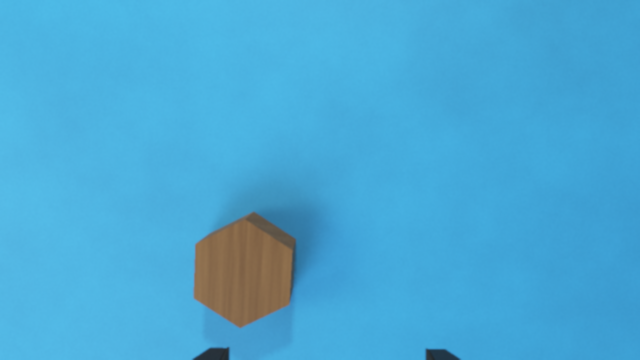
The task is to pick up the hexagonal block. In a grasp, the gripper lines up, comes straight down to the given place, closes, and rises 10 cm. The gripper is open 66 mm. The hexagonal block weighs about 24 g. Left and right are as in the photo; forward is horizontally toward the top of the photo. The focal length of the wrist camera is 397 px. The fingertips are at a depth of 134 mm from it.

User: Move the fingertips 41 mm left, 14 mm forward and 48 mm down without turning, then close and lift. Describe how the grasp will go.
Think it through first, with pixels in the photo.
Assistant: Open fingertips: [164, 270] and [308, 270]
Their height above the table: 27 mm
Way in: clear.
Between the pads: nothing. They close 4 mm short of it.
Answer: The fingers miss it, and close on air.
